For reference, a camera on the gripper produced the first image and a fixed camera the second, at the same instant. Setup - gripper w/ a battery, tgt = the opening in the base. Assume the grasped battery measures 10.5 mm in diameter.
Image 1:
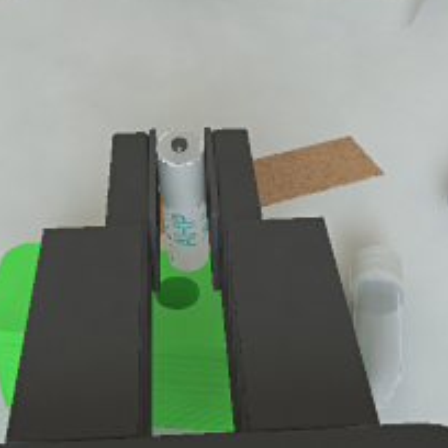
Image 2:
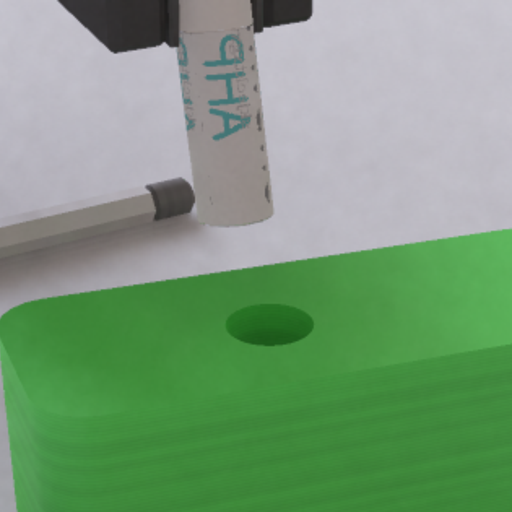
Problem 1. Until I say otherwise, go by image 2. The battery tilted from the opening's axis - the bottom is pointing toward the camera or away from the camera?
toward
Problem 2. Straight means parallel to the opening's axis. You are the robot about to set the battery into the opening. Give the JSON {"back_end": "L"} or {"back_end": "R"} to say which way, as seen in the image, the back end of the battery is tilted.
{"back_end": "L"}
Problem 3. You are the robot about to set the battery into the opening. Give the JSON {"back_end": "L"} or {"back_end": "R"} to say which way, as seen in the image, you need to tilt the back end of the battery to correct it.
{"back_end": "R"}
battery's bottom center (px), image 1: (188, 255)
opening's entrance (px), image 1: (177, 292)
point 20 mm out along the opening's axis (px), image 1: (174, 239)
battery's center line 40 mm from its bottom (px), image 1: (180, 158)
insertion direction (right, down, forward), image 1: [0.02, 0.77, 0.63]
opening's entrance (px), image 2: (269, 324)
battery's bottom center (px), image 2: (236, 219)
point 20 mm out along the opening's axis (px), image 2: (266, 196)
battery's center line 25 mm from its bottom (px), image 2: (214, 36)
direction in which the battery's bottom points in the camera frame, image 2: [0.05, 0.93, 0.36]
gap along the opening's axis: 16.4 mm
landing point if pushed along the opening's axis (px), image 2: (239, 323)
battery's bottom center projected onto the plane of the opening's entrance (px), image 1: (190, 298)
